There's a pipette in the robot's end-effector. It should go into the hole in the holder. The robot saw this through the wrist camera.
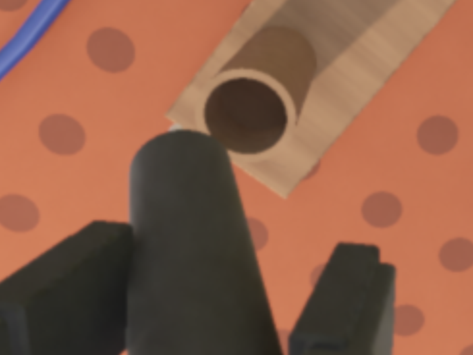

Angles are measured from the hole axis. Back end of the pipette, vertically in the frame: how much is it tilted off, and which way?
8°, down

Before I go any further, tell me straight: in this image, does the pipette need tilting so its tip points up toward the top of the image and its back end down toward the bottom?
No

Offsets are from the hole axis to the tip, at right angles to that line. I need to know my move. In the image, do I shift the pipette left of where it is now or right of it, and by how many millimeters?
Right of it, 11 mm

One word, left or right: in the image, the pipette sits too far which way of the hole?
left

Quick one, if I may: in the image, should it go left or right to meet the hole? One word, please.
right

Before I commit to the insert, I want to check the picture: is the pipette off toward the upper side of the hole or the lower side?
It's off toward the upper side in the picture.

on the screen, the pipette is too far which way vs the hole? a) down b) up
b

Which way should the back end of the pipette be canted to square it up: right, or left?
It should be canted left.
